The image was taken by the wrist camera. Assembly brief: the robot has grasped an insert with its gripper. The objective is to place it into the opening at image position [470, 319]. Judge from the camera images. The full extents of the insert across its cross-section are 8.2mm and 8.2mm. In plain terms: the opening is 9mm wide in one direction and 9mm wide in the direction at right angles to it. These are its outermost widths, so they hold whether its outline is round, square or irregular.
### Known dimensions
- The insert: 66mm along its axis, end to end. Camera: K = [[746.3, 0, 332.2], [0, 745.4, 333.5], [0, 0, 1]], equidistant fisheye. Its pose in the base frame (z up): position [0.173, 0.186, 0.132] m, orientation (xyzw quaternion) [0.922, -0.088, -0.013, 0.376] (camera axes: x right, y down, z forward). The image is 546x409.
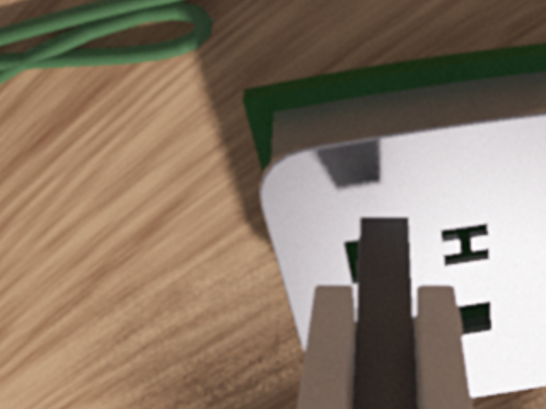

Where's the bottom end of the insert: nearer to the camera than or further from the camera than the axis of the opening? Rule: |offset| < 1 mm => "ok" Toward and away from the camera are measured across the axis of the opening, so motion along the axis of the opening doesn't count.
nearer

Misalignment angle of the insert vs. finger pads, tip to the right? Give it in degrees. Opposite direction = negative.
0

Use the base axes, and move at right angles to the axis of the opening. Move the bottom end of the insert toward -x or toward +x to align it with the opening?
+x

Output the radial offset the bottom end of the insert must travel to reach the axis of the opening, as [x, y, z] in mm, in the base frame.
[14.4, -29.4, 0.0]

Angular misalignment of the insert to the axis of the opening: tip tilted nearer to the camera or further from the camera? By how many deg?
0°

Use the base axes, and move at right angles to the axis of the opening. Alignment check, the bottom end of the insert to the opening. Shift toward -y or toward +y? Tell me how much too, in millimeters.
-y, 29.4 mm

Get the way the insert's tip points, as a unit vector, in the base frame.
[0.09, 0.01, -1.00]

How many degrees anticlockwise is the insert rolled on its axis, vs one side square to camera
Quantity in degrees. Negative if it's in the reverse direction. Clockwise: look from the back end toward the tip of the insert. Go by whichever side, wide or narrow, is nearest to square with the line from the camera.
0

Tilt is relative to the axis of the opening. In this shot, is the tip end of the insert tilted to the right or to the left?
It's tilted to the right.
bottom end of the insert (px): (384, 234)
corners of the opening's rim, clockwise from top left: (447, 306), (492, 299), (493, 331), (450, 338)
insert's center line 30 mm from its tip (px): (385, 369)
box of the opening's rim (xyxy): [447, 299, 493, 338]
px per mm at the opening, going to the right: 5.0
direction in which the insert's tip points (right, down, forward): [0.05, -0.72, 0.70]
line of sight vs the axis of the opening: 45°

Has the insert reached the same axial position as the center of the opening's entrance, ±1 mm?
no
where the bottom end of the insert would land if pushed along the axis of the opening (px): (380, 211)
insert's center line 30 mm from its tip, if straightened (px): (404, 365)
